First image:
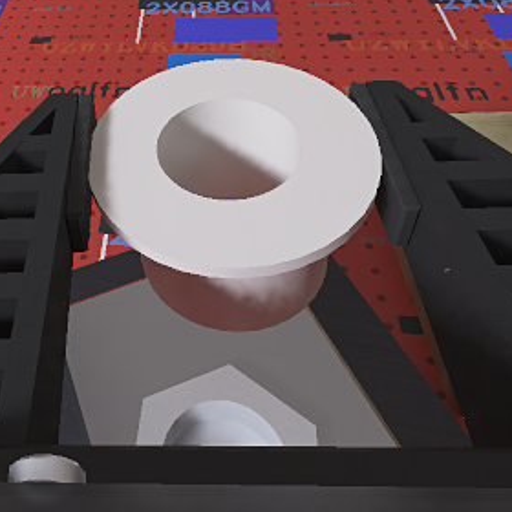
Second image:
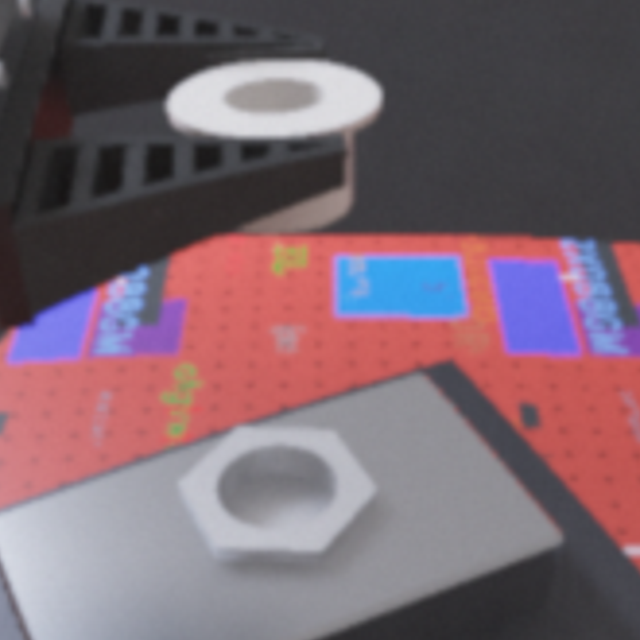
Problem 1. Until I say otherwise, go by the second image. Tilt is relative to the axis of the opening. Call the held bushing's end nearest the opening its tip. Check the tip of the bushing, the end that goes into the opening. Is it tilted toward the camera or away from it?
Toward the camera
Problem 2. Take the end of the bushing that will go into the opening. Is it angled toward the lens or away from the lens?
Toward the lens
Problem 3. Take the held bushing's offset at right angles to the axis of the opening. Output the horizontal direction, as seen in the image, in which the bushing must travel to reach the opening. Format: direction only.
left
